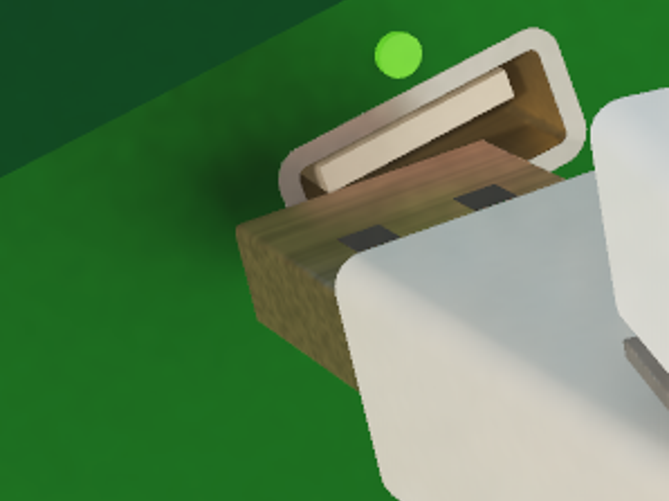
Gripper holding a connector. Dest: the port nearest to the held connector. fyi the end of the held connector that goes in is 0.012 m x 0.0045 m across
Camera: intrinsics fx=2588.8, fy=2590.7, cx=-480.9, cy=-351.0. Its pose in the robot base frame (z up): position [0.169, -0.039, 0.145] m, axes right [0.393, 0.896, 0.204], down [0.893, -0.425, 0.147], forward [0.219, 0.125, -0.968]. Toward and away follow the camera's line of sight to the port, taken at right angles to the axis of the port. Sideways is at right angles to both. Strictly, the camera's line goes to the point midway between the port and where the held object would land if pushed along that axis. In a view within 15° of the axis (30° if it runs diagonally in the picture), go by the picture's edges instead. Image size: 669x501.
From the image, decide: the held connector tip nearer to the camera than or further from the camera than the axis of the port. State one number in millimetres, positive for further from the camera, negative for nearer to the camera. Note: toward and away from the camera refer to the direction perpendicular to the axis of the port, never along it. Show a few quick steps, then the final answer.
Tip at (370,229), port at (433,155)
Gap along the axis ≈ 2.5 mm
Pushed straight in, it lands at (340,208)
Its miss has a component of 48.6 px nearer to the camera
Scale that way ≈ 19.79 px/mm
Offset = 48.6 / 19.79 = 2.5 mm
Final answer: -2.5
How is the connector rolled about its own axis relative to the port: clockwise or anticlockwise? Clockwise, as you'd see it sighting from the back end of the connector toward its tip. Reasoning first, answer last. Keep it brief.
Across its tip, its midline runs from (243,273) to (495,185)
Matched to the port, that would run from (250,293) to (489,166)
So it's rolled about 9° clockwise
Final answer: clockwise
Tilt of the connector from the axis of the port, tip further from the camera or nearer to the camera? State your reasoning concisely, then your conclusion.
If it were straight, the connector would be seen about 36° from end-on
It's seen about 32° from end-on
Its back end leans 36 - 32 = 4° nearer to the camera, so its tip points further from the camera
Final answer: further
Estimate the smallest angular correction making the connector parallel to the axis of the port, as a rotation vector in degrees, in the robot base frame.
[0, 5, 0]
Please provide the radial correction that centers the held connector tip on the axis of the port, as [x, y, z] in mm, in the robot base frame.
[-0.2, 4.9, 0.0]
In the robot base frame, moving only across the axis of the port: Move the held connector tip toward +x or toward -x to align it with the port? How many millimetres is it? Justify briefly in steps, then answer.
Move toward the bottom of the picture ≈ -4.2 mm, along [0.53, -0.85, 0.00]
Move further from the camera ≈ 2.5 mm, along [0.85, 0.53, 0.00]
x: -4.2 × 0.53 + 2.5 × 0.85 = -0.1 mm
Final answer: -x, 0.1 mm
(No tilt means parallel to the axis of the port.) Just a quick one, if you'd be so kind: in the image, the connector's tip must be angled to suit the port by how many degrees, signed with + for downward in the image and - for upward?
-3°
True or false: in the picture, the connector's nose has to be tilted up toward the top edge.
True
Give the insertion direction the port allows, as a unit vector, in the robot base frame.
[0.00, 0.00, -1.00]
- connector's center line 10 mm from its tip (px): (497,302)
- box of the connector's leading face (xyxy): [230, 136, 507, 323]
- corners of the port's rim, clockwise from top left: (295,171), (535,45), (568,138), (331,265)
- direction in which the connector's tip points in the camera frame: [-0.17, -0.07, 0.98]
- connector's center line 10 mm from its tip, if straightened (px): (503,322)
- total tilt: 5 deg
